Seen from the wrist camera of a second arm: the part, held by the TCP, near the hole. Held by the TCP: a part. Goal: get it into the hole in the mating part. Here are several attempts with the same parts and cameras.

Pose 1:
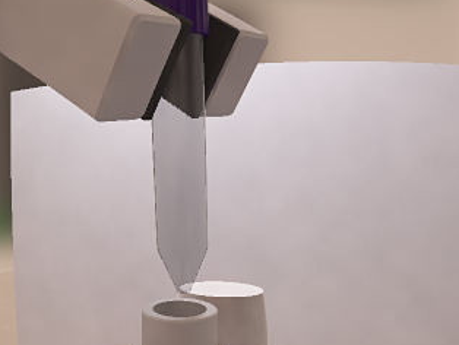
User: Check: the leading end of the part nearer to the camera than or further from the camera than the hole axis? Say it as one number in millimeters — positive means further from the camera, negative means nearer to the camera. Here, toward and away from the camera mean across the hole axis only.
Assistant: 1.1
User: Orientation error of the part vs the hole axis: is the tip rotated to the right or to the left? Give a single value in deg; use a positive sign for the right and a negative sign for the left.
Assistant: 2
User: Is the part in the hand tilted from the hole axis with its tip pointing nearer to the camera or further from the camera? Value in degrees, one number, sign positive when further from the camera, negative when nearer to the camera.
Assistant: 0
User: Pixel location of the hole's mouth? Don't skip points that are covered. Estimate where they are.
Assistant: (179, 308)

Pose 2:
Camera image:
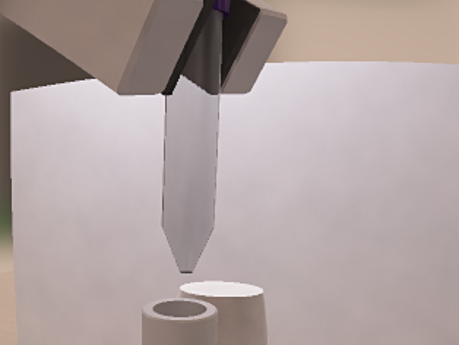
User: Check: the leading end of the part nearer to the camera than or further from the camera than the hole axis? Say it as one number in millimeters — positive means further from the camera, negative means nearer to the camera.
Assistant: -1.2
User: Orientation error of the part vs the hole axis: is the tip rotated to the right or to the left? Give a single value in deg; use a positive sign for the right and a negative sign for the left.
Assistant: -2
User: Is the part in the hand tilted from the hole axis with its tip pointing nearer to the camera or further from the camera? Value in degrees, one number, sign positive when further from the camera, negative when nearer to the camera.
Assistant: -2
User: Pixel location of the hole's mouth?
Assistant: (179, 308)

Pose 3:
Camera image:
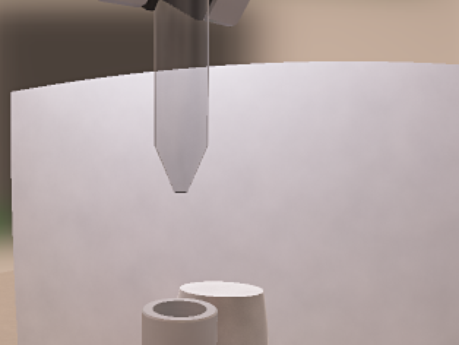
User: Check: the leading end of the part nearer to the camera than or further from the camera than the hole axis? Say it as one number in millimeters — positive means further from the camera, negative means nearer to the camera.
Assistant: 0.0
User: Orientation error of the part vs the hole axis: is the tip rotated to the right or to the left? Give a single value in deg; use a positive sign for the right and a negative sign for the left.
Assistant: 0
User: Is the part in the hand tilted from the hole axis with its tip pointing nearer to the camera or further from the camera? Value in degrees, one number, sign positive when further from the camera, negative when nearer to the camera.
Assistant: 0
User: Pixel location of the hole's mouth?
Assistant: (179, 308)

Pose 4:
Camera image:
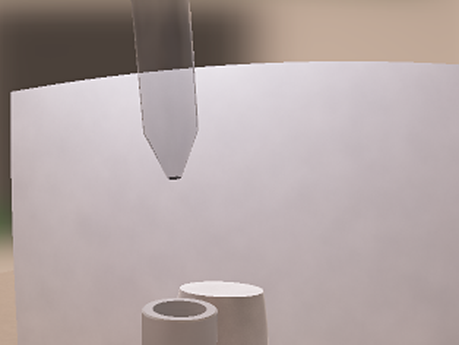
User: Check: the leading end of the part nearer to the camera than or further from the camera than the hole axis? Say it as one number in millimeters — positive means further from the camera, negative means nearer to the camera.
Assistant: -1.8
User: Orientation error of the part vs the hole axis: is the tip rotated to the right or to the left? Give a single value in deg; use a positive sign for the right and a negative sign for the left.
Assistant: 4
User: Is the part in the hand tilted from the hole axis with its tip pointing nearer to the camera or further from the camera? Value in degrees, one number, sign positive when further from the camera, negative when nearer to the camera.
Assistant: 8
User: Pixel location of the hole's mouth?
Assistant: (179, 308)

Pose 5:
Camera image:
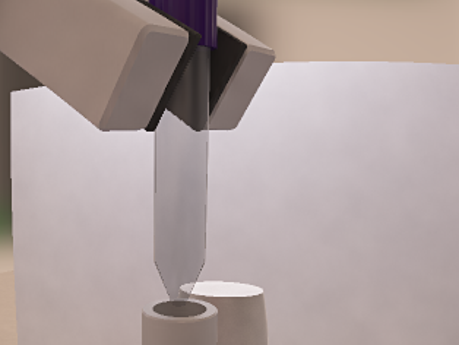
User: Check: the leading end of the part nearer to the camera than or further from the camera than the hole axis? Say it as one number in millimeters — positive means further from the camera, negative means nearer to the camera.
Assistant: -0.3
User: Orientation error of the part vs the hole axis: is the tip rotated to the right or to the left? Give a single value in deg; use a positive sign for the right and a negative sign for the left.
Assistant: 0
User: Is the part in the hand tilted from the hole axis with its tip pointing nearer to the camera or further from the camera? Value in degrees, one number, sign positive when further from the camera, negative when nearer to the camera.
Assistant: 0
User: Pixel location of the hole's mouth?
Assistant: (179, 308)

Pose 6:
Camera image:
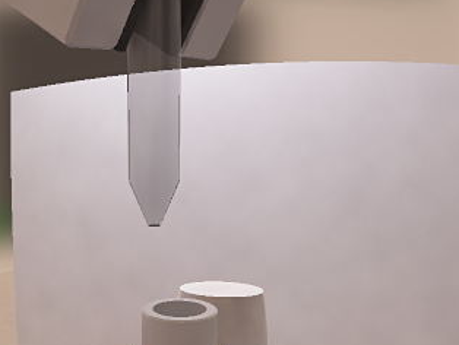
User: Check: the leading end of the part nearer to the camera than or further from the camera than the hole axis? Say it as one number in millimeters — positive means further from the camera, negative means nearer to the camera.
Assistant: 4.2
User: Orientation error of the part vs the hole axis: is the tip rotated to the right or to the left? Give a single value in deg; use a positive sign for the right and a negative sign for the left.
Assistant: 0
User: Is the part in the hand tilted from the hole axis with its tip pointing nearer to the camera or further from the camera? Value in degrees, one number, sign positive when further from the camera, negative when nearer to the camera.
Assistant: 0
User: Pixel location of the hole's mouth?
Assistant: (179, 308)

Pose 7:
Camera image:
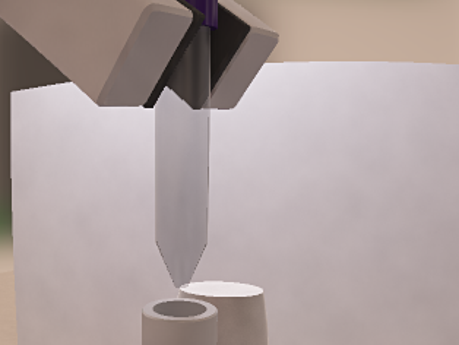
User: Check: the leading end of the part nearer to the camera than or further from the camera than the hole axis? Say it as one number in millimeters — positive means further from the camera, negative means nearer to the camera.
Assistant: -0.2
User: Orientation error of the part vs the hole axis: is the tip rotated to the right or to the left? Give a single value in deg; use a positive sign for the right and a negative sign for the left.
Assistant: 0
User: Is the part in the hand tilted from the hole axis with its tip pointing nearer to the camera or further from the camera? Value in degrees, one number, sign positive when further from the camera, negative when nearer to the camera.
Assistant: 0
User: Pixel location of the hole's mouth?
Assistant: (179, 308)

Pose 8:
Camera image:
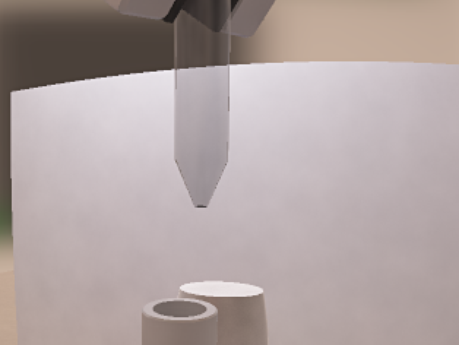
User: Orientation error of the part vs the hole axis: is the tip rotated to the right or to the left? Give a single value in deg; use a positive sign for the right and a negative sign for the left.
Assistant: 0
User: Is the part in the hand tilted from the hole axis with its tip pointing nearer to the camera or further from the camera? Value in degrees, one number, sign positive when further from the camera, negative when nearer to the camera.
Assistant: 0
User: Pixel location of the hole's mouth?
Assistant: (179, 308)
